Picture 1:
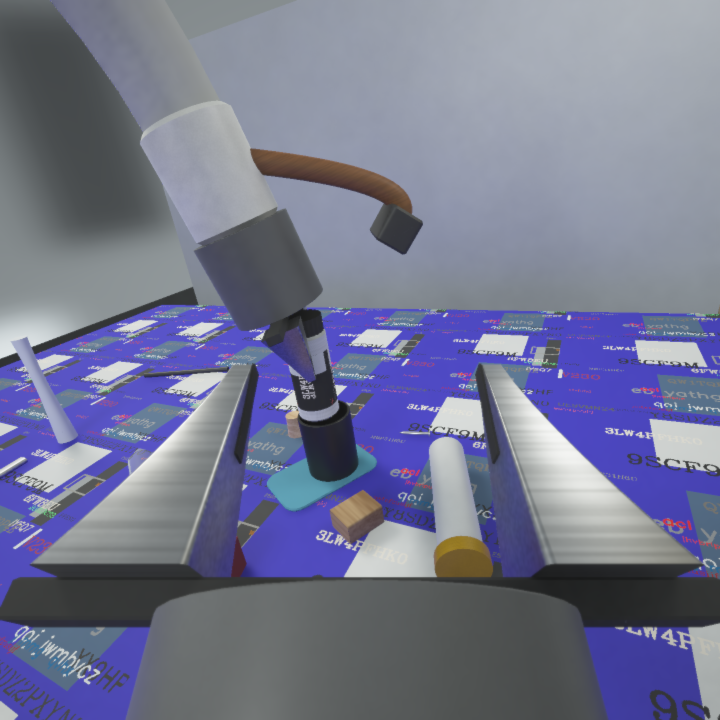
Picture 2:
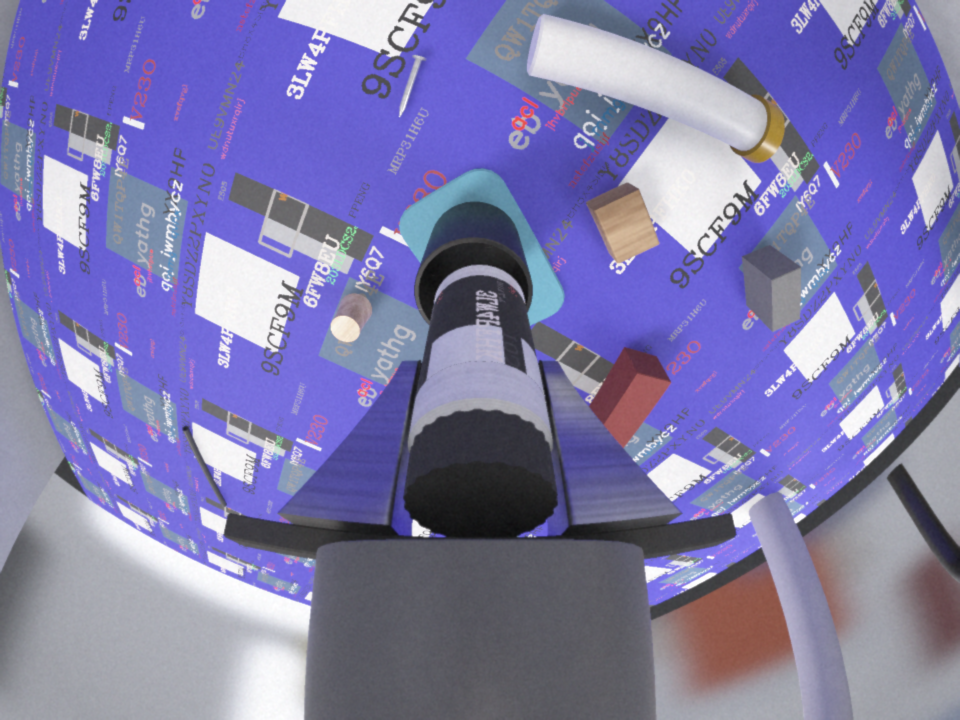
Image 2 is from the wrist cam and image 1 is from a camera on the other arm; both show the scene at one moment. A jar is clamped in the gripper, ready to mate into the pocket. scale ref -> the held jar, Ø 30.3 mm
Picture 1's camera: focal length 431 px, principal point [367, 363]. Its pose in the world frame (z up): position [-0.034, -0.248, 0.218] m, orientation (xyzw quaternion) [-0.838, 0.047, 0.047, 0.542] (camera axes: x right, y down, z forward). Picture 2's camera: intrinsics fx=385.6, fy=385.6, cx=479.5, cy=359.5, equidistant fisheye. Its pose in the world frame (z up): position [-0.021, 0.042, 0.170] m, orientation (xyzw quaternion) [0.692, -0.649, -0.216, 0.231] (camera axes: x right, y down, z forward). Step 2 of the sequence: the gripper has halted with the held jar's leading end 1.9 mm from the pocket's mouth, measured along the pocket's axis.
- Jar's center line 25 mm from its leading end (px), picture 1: [313, 383]
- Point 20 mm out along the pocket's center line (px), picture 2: [472, 325]
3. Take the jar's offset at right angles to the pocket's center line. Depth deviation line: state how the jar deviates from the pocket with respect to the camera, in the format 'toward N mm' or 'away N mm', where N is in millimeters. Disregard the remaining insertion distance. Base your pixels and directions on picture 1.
toward 1.8 mm
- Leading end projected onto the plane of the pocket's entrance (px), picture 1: [320, 414]
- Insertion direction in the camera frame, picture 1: [0.13, 0.90, 0.41]
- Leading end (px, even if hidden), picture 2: [479, 303]
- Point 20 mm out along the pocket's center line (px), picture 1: [319, 389]
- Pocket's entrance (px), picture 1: [323, 412]
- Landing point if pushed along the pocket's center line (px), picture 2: [479, 301]
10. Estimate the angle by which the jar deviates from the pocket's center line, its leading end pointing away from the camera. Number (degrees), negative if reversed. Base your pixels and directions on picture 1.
0
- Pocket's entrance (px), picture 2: [473, 294]
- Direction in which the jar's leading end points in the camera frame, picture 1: [0.13, 0.90, 0.41]
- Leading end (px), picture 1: [319, 412]
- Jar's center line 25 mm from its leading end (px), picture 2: [479, 345]
